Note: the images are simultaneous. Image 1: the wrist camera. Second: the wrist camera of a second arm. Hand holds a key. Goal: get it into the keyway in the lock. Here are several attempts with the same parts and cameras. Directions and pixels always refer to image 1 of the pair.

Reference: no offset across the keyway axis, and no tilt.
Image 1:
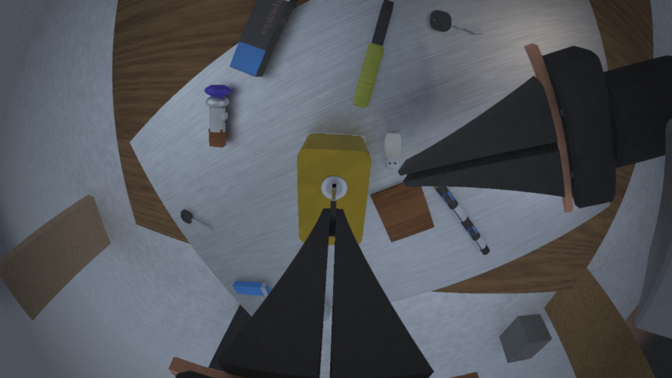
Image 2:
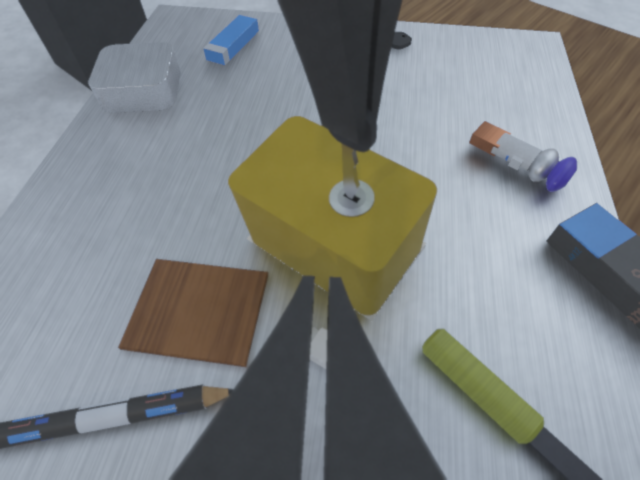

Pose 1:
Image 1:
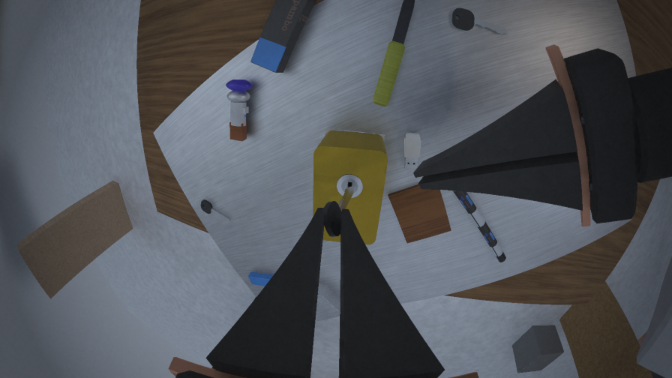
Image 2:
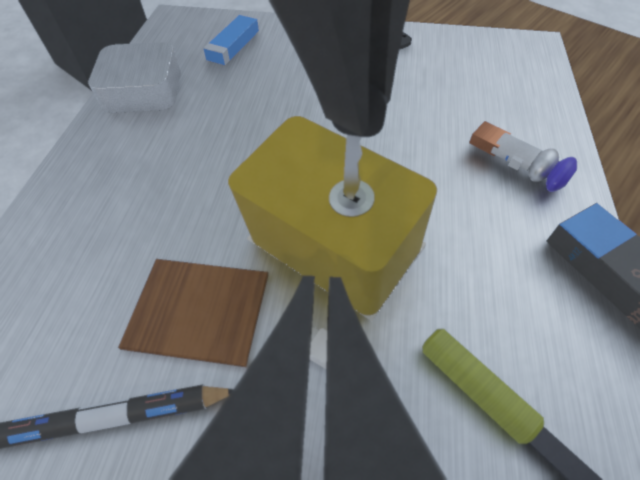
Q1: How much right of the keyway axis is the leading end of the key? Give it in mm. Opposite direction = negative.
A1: 1.7

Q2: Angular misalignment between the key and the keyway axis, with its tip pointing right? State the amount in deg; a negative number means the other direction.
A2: 11
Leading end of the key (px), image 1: x=351, y=187
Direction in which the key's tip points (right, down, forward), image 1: [0.33, -0.45, 0.83]
